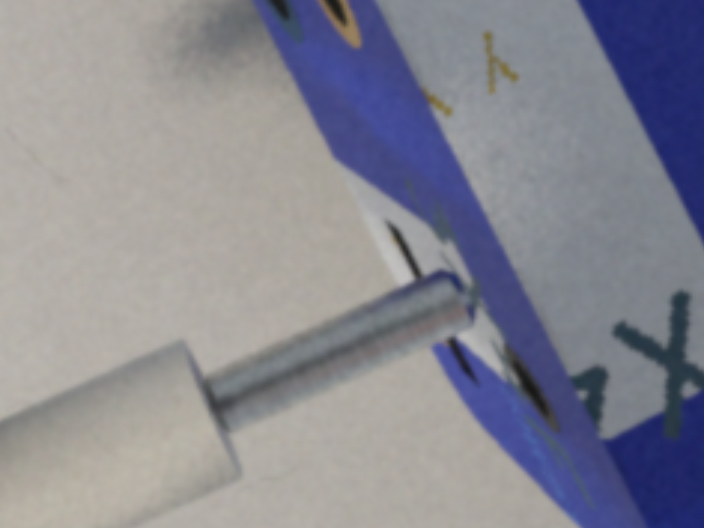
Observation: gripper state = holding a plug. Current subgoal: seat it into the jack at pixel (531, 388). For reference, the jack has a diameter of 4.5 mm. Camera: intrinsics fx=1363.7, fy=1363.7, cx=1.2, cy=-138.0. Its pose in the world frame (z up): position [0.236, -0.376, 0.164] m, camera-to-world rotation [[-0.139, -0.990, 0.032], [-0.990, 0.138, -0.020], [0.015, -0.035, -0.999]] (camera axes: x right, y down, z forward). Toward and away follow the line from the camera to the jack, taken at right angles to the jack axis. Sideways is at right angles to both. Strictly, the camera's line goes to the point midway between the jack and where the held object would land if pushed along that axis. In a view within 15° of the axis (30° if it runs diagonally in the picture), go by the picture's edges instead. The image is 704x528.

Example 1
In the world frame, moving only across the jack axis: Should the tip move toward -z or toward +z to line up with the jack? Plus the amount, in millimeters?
-z, 13.8 mm
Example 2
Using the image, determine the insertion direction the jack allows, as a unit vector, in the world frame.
[0.32, -0.95, 0.00]
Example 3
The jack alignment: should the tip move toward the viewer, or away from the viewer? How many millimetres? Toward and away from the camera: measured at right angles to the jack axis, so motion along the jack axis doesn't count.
Away, 18.4 mm
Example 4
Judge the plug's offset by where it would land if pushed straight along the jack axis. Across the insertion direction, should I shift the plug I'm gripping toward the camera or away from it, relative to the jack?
I should shift it away from the camera.
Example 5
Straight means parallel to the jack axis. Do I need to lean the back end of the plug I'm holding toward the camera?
Yes.
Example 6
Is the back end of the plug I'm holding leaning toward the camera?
No.
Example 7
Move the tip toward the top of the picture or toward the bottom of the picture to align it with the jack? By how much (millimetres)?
Down, 7.1 mm
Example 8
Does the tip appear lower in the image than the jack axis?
No
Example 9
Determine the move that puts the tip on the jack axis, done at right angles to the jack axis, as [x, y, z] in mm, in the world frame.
[-13.3, -4.6, -13.8]
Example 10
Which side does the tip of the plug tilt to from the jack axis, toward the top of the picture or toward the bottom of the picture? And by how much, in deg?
Down, 3.4°
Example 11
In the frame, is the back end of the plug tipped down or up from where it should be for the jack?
up
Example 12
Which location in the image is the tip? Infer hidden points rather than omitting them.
(464, 293)
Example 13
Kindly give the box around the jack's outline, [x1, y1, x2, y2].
[513, 359, 549, 417]
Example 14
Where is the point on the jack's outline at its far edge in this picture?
(526, 389)
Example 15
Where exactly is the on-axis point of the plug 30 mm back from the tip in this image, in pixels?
(46, 481)
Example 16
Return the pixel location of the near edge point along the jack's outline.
(536, 386)
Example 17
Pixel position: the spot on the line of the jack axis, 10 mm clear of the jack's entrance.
(413, 450)
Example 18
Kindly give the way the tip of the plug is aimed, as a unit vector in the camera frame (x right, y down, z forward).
[0.90, -0.43, -0.05]
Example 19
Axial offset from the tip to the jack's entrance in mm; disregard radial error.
3.8 mm
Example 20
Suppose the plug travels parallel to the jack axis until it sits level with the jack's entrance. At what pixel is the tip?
(516, 266)
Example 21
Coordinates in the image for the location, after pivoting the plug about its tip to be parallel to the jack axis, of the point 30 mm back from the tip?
(52, 509)
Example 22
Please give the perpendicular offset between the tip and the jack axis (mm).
19.7 mm
